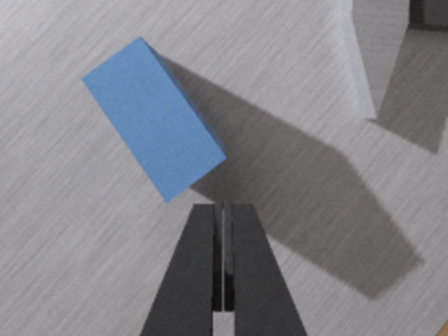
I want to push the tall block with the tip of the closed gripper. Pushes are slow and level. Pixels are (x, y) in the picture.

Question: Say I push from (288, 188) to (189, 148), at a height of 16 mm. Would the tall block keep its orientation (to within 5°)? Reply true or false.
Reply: false
